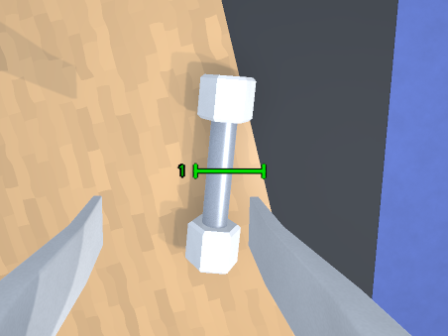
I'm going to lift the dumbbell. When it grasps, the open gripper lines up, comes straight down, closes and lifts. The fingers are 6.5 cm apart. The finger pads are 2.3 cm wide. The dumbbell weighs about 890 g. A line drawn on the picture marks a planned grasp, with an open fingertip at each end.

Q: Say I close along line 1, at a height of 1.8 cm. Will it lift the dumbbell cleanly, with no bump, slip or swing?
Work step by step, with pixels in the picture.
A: Open fingertips: (195, 171) and (263, 171)
Way in: clear.
The fingers overlap it by 1.6 cm from their tips.
Width at the pads: 2.3 cm
Once gripped, the pads press on it head-on.
Weight: about 890 g
Center of mass: (219, 172), 0.1 cm horizontally from the middle of where it's gripped
The pads can hold that.
Answer: Yes
